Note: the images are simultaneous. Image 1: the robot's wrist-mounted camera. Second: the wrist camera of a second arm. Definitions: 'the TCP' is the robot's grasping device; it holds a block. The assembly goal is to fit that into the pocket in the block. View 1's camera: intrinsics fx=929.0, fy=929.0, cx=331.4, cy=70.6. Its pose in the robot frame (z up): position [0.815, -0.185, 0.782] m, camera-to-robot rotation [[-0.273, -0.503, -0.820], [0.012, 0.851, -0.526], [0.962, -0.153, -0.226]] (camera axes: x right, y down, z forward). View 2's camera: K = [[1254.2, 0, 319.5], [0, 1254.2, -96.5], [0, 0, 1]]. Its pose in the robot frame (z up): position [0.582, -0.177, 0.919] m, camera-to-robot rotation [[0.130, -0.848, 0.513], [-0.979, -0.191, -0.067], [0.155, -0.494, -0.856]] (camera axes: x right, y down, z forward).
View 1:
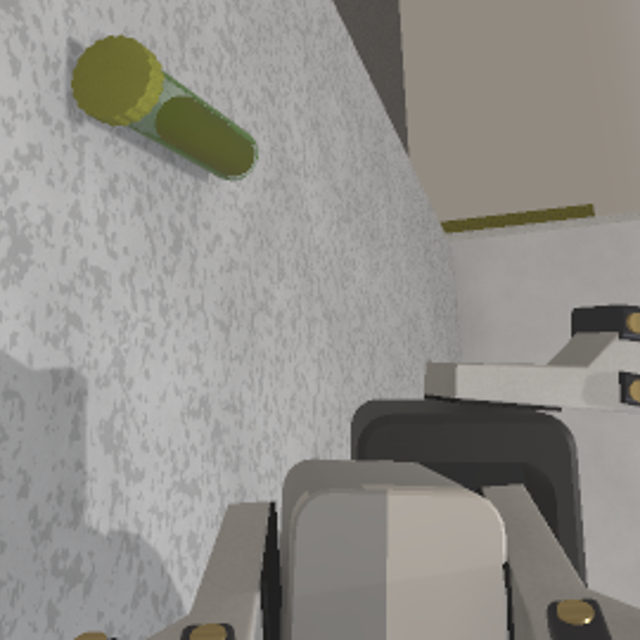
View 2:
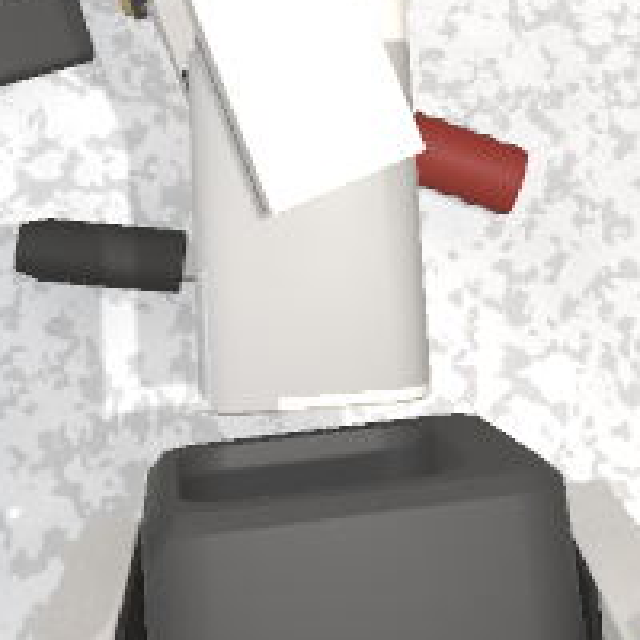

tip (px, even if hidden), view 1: (358, 546)
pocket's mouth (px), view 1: (475, 553)
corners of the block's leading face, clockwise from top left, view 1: (286, 461), (434, 465), (434, 634), (278, 631)
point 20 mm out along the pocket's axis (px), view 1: (491, 577)
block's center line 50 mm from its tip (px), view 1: (393, 602)
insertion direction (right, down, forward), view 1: [0.00, 0.28, 0.96]
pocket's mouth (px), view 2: (314, 460)
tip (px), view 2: (311, 386)
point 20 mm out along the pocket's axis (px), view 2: (299, 291)
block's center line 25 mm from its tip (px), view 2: (302, 207)
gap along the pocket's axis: 5.5 mm
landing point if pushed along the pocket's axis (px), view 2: (315, 427)
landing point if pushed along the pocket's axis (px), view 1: (358, 540)
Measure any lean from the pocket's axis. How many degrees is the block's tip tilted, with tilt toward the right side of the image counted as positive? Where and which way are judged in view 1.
-4.2°
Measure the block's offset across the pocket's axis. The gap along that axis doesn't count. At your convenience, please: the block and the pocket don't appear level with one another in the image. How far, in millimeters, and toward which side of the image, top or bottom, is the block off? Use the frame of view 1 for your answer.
Toward the top, 2.4 mm
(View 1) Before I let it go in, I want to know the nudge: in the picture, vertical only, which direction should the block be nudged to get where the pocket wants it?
Down
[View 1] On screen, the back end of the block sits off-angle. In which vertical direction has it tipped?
Up
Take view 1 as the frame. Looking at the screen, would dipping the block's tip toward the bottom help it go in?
No
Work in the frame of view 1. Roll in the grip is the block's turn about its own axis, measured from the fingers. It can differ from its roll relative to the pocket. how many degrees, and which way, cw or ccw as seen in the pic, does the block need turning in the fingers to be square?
5.6° ccw
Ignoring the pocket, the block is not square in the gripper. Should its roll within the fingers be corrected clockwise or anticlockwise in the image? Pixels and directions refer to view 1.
Anticlockwise
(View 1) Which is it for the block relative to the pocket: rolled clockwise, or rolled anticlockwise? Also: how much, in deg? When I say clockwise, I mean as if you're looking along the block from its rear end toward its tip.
clockwise, 2.4°
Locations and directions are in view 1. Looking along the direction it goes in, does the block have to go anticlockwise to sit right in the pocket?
Yes
